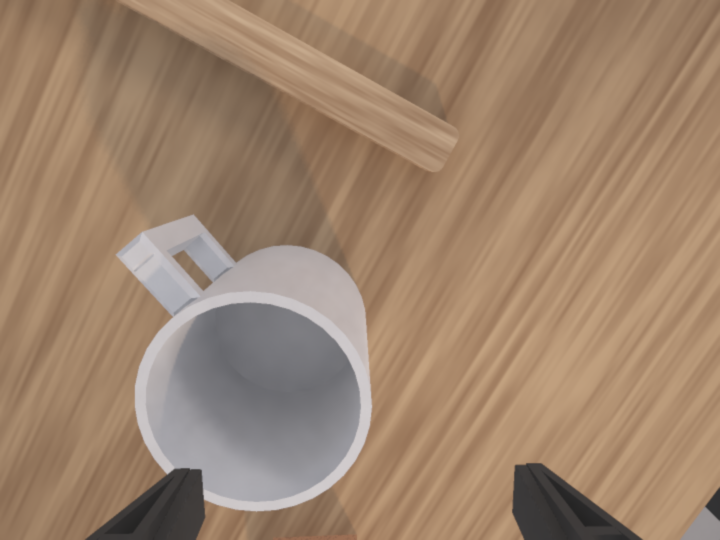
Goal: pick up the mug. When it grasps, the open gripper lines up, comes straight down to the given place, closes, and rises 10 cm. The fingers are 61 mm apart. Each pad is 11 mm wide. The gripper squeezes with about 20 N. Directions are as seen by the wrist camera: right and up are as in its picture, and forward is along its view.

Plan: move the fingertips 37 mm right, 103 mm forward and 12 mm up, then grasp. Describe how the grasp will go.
A finger hits the mug on the way in.

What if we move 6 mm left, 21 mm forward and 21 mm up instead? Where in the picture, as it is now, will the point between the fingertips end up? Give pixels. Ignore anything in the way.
(332, 366)

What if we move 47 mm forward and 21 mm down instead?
(359, 494)

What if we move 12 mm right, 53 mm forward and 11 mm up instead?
(398, 380)

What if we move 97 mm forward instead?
(359, 384)

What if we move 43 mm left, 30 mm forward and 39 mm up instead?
(190, 288)

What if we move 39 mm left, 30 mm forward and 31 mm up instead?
(203, 320)
